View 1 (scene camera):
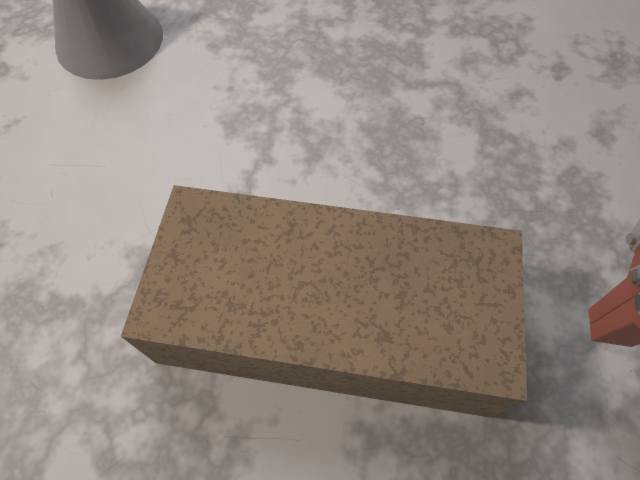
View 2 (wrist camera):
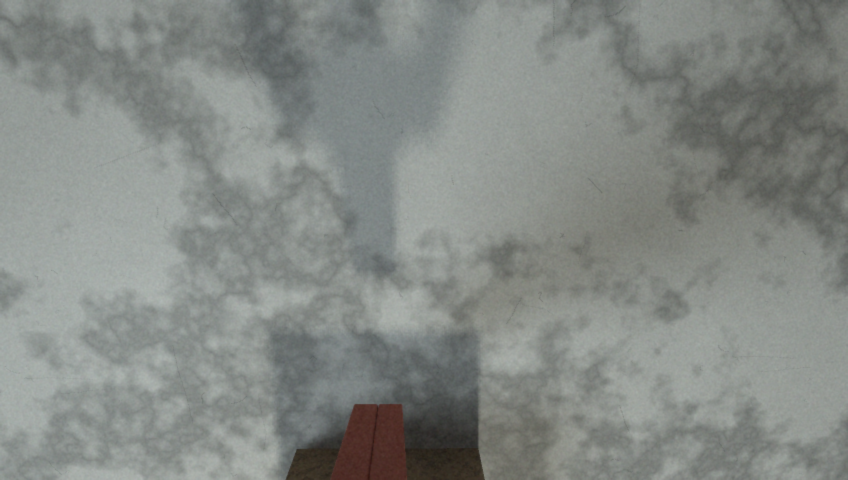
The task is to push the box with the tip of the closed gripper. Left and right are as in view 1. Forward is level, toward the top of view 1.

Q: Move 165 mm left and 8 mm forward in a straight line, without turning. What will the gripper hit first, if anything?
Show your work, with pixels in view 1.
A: Path of the gripper's tip: (610, 327) to (236, 312)
Height above the table: 39 mm to 39 mm
After 33 mm, a finger hits the box at (515, 323).
Answer: The box
